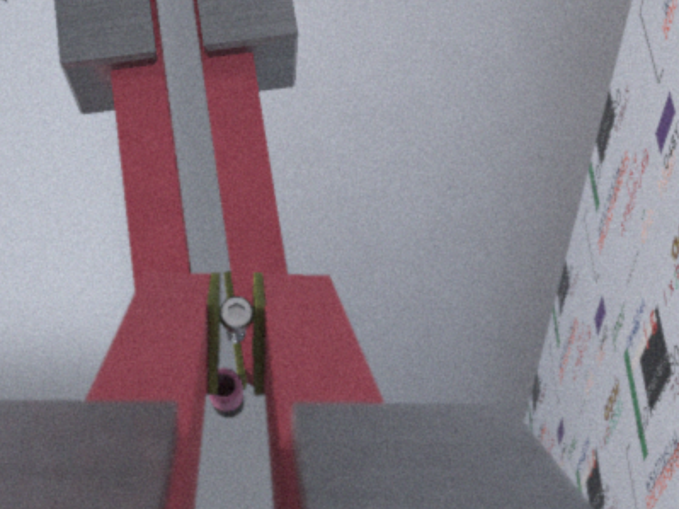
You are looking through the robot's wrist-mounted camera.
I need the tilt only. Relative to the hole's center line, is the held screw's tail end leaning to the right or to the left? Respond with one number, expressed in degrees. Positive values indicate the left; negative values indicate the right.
-2

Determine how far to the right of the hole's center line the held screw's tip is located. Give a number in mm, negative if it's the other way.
2.6

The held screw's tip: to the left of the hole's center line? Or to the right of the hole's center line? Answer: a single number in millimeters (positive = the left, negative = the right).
-2.6

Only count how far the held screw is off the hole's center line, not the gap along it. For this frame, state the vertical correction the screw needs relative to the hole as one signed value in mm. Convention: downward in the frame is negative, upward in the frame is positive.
-9.9 mm

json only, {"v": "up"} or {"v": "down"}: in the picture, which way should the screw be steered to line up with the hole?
{"v": "down"}
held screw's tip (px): [236, 334]
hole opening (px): [223, 385]
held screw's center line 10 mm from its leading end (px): [236, 323]
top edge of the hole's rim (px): [224, 373]
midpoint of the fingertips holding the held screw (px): [236, 312]
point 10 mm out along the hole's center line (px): [221, 376]
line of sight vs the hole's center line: 10 deg
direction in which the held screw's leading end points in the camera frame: [-0.03, 0.22, 0.97]
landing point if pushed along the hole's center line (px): [236, 338]
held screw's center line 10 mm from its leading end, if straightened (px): [234, 322]
